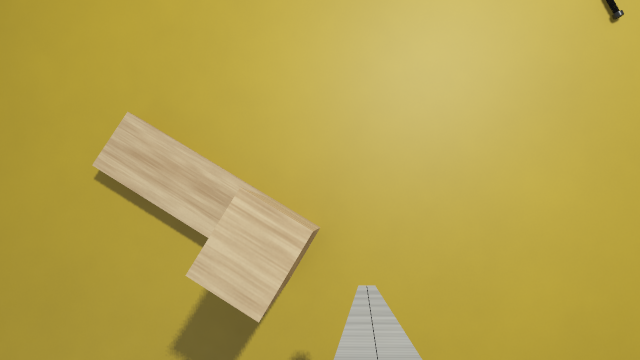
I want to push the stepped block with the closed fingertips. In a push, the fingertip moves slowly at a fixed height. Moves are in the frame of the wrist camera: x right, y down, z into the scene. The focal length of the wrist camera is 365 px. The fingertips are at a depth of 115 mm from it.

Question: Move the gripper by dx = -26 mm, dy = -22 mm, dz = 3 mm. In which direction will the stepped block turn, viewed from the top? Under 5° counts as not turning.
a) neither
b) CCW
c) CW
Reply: b

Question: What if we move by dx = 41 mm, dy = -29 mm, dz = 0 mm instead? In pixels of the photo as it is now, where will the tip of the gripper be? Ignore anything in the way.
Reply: (497, 210)

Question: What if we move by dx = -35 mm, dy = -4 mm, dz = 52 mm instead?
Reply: (275, 254)
